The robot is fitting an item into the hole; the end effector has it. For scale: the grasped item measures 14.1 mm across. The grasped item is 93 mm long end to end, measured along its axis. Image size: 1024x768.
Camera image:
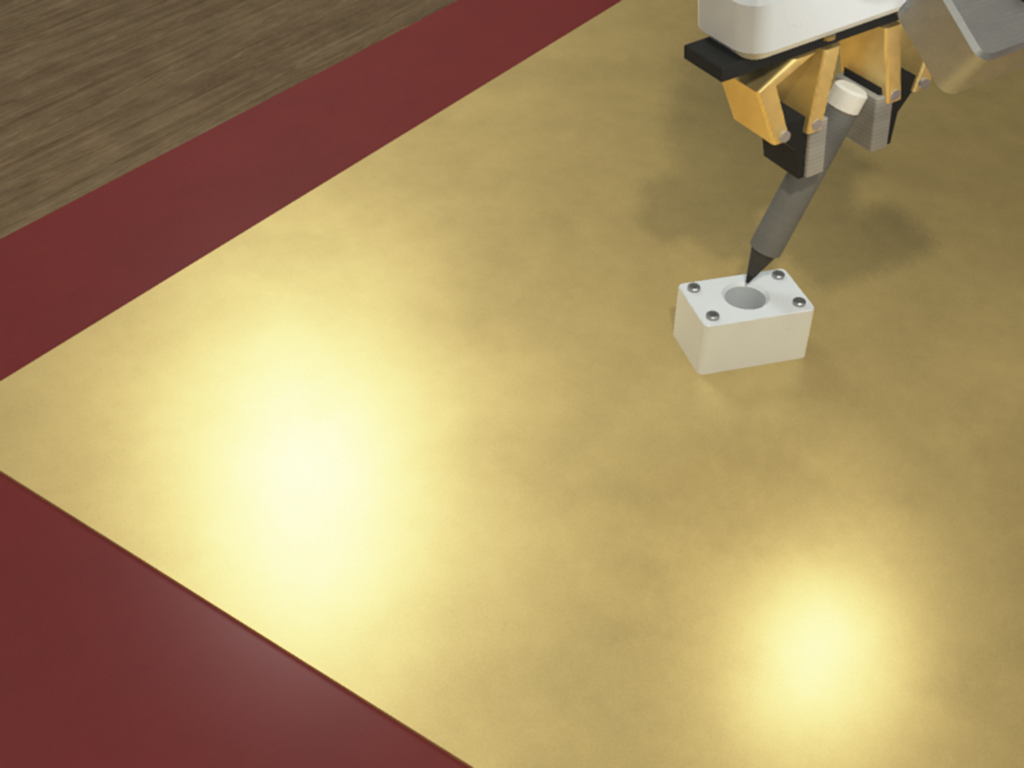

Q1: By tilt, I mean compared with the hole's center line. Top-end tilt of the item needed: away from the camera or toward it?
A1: The top end needs tilting 11° toward the camera.

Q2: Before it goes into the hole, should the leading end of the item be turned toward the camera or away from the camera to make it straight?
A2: away

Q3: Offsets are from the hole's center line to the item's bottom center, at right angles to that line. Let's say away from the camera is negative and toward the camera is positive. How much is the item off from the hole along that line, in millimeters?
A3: -7.2 mm

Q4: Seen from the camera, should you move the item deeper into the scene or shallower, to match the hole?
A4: Shallower

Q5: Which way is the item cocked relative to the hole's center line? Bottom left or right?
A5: Left

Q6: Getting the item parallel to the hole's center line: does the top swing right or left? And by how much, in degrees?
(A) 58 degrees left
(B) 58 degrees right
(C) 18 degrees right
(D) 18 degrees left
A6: D
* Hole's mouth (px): [745, 295]
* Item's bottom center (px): [746, 282]
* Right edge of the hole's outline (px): [766, 298]
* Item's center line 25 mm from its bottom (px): [773, 233]
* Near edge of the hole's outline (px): [743, 307]
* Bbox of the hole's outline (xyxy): [724, 283, 766, 307]
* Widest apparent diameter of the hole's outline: 42 px
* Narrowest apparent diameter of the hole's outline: 23 px
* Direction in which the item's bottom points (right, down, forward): [-0.35, 0.78, 0.51]
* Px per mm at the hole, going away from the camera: 1.3
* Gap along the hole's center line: 1.7 mm
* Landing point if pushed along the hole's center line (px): [746, 286]
